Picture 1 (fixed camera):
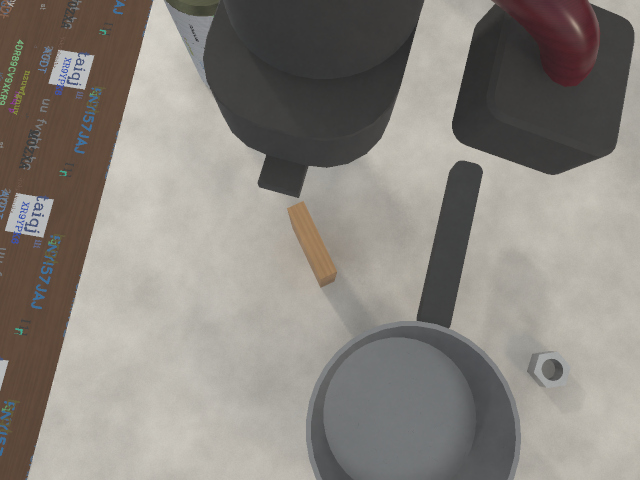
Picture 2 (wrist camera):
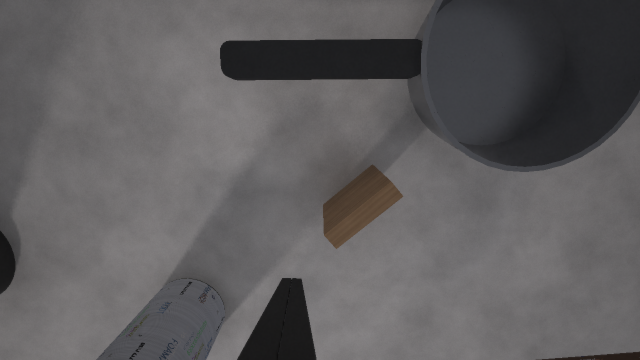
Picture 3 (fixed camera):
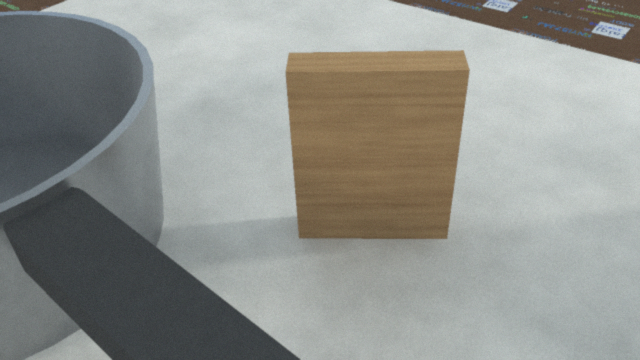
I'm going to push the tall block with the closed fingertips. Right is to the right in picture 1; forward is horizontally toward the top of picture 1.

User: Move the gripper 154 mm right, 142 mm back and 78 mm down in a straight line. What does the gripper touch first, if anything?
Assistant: Nothing
